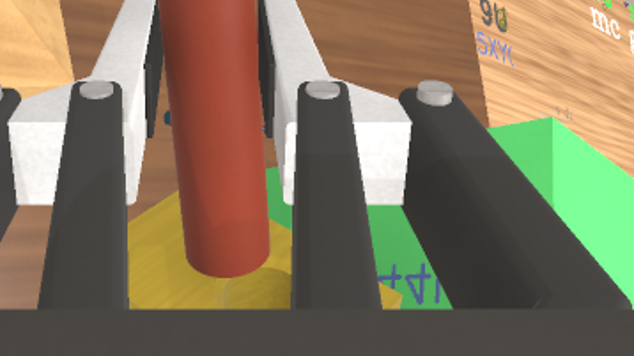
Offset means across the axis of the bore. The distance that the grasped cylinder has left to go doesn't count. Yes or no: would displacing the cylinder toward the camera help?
Yes

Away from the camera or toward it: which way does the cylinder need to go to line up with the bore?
toward

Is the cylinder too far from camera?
Yes

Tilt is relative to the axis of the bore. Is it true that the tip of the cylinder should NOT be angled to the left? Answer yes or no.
no

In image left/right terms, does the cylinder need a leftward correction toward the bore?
No

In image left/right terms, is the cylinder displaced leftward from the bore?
Yes

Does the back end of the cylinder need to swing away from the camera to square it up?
No
